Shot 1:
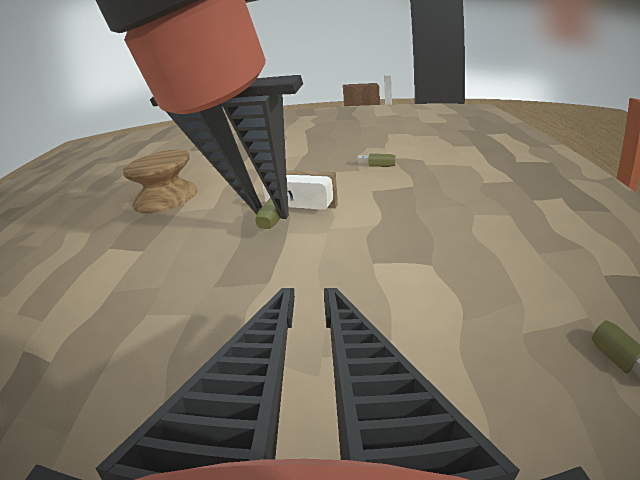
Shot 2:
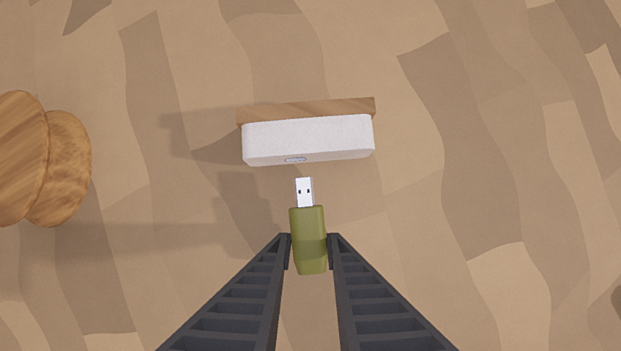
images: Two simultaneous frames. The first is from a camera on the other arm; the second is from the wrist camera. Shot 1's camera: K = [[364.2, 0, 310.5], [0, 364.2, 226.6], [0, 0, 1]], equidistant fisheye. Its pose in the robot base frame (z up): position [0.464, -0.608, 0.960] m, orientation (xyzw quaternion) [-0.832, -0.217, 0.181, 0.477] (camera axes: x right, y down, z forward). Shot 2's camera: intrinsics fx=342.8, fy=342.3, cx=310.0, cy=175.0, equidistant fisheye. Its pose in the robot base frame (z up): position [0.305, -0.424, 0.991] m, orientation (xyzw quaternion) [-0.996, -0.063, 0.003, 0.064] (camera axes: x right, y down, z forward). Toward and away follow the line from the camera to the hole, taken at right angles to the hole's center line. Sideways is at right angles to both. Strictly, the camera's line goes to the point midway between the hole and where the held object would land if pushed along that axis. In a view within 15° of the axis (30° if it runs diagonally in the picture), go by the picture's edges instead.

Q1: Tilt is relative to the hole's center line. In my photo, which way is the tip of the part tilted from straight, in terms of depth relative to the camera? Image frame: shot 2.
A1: Toward the camera
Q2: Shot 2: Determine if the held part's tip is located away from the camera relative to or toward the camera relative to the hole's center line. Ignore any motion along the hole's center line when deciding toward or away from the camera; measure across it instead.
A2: Toward
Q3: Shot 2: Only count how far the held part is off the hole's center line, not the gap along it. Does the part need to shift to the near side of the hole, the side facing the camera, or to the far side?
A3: far
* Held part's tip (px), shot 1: [285, 195]
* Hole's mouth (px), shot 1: [287, 195]
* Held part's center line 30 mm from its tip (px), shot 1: [269, 215]
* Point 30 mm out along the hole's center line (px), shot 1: [271, 212]
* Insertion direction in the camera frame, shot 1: [0.35, -0.48, 0.81]
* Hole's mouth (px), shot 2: [295, 159]
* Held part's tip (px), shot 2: [302, 177]
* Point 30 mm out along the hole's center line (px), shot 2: [300, 229]
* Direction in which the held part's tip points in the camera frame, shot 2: [-0.10, -0.99, 0.05]
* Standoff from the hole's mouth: 9 mm
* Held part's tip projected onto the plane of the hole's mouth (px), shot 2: [301, 157]
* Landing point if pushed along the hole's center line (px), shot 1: [289, 190]
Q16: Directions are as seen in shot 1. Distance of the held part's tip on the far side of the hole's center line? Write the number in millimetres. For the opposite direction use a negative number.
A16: -5
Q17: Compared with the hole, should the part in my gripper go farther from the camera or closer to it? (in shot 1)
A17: It should go farther from the camera.
